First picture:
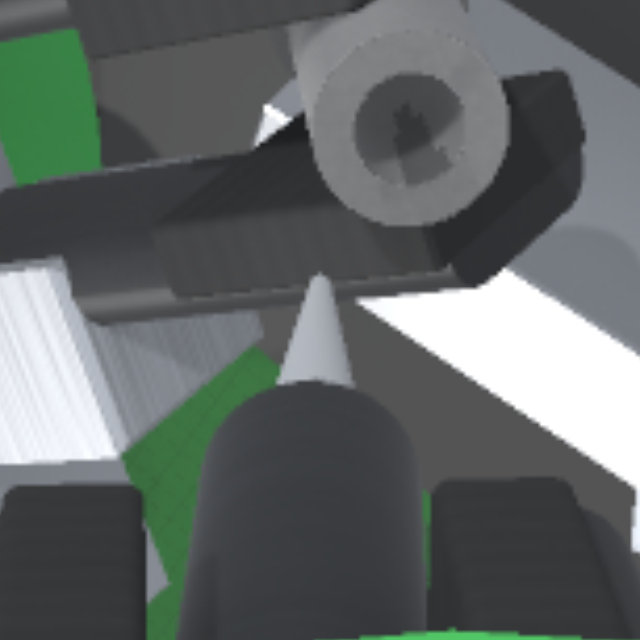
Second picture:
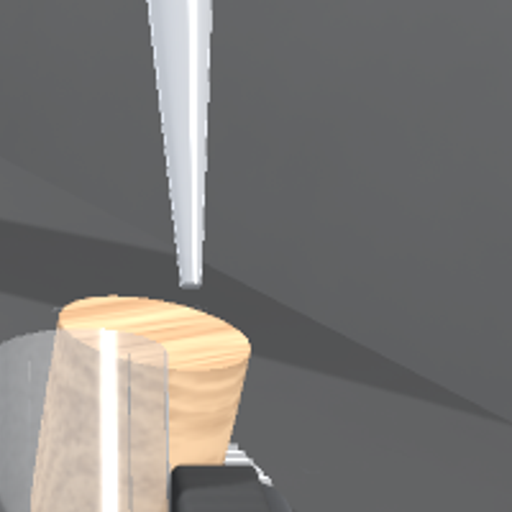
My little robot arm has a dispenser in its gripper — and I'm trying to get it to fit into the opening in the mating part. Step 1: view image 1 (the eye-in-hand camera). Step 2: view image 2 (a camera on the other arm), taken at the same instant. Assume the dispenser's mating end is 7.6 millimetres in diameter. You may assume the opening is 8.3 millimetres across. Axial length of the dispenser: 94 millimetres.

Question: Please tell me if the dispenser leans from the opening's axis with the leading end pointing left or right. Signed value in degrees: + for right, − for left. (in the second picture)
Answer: 1.2
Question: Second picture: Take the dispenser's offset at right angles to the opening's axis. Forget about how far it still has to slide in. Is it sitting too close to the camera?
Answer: Yes
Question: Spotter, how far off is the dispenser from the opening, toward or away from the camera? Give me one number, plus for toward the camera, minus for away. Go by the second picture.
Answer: +9.0 mm
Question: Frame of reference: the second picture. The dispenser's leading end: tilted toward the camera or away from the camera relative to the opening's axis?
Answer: away
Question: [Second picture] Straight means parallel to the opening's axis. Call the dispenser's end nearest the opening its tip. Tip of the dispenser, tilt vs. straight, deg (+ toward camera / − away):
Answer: -4.0°
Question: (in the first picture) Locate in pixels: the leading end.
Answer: x=320, y=284
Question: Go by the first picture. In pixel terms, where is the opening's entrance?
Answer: x=410, y=129
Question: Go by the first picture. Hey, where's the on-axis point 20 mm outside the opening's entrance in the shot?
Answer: x=436, y=204
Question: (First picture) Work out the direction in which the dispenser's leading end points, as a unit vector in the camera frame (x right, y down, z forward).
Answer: [0.07, -0.44, 0.90]
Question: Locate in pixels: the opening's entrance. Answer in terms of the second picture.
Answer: x=78, y=358
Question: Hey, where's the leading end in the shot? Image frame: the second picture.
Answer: x=191, y=285
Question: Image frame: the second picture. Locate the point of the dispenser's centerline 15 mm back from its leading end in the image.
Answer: x=183, y=95
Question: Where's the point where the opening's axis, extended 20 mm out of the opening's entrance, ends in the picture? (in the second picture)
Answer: x=76, y=128
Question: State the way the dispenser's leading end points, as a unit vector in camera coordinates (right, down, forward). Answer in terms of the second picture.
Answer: [0.03, 0.99, -0.11]
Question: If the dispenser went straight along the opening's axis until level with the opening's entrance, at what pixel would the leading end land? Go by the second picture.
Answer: x=191, y=317
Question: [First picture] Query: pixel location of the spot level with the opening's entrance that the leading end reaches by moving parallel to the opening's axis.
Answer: x=318, y=274
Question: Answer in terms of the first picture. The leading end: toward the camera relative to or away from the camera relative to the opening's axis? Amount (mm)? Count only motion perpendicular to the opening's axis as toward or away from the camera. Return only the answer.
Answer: away, 8.6 mm
